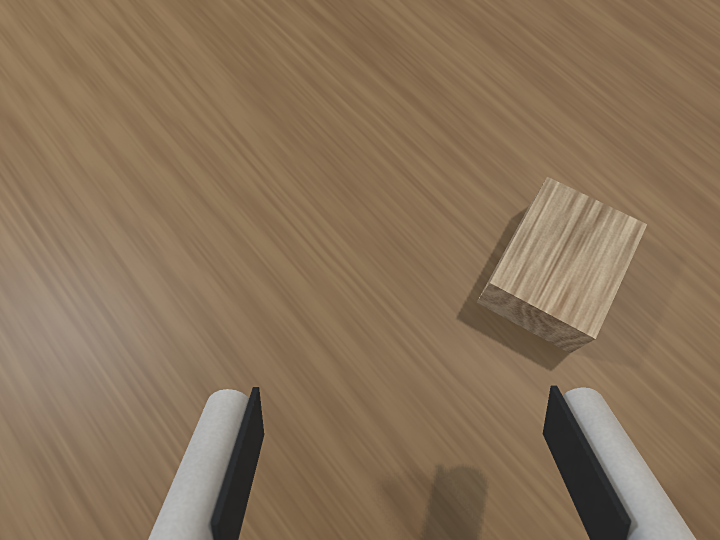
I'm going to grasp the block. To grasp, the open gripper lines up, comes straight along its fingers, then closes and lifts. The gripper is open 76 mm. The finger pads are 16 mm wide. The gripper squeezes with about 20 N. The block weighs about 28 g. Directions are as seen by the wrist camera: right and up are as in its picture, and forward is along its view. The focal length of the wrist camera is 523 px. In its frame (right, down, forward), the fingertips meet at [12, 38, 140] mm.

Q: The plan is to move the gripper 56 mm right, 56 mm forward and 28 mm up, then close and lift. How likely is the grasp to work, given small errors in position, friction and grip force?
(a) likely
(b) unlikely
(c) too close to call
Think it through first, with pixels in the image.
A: Open fingertips: [439, 297] and [642, 295]
Their height above the table: 12 mm
Way in: clear.
The fingers overlap it by 22 mm from their tips.
Width at the pads: 48 mm
Once gripped, the pads press on it about 15° from head-on.
Weight: about 28 g
Center of mass: [558, 264]
The pads can hold that.
Answer: a
